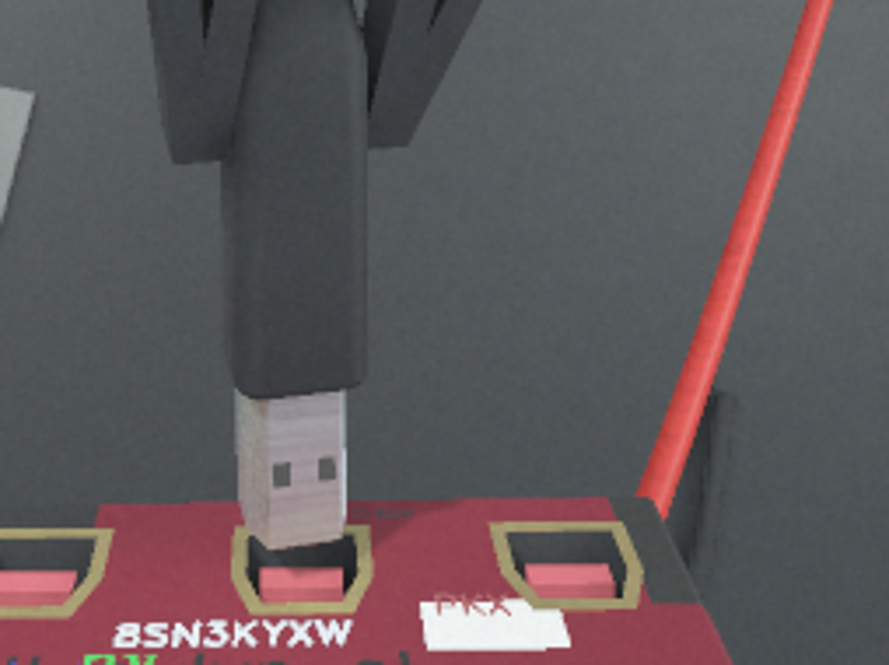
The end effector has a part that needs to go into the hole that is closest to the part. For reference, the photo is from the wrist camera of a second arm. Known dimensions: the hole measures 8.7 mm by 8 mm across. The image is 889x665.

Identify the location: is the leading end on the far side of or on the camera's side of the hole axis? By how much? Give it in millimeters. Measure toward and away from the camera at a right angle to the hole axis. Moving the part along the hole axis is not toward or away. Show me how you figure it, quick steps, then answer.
Leading end at (294, 518), hole at (301, 567)
Gap along the axis ≈ 2.4 mm
Pushed straight in, it lands at (295, 549)
Its miss has a component of 18.1 px away from the camera
Scale that way ≈ 8.4 px/mm
Offset = 18.1 / 8.4 = 2.2 mm
Final answer: far side, 2.2 mm

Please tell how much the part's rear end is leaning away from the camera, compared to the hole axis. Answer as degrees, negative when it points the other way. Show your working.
If it were straight, the part would be seen about 58° from end-on
It's seen about 58° from end-on
Its rear end leans 58 - 58 = 0°
Final answer: 0

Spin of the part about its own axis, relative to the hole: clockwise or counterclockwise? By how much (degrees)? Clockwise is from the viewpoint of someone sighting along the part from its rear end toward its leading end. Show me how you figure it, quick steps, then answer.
Across its leading end, its midline runs from (245, 525) to (343, 510)
Matched to the hole, that would run from (244, 518) to (345, 517)
So it's rolled about 12° counterclockwise
Final answer: counterclockwise, 12°

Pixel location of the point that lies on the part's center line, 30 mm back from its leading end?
(292, 137)

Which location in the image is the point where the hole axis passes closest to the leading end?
(301, 535)
